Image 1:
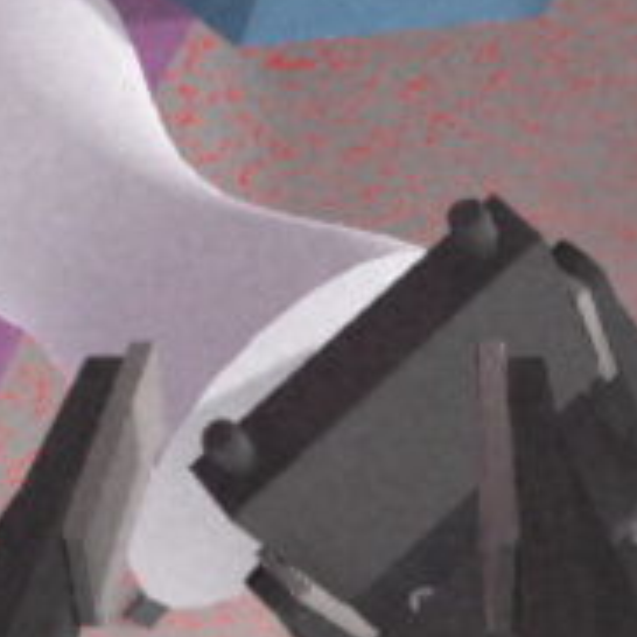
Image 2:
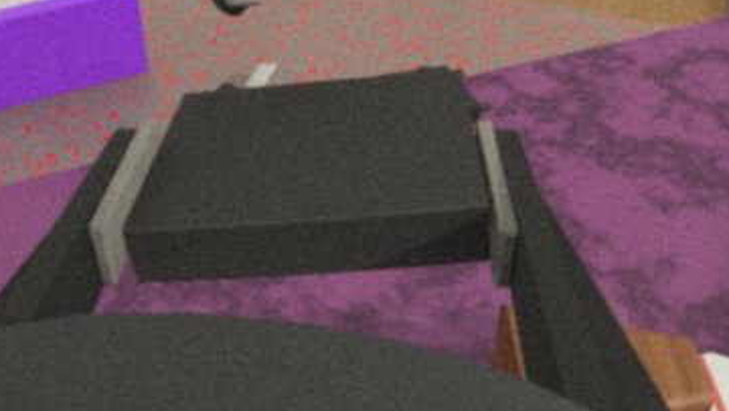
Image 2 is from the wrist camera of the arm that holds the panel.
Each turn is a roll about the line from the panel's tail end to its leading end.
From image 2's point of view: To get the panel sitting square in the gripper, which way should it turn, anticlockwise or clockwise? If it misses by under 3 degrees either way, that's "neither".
clockwise
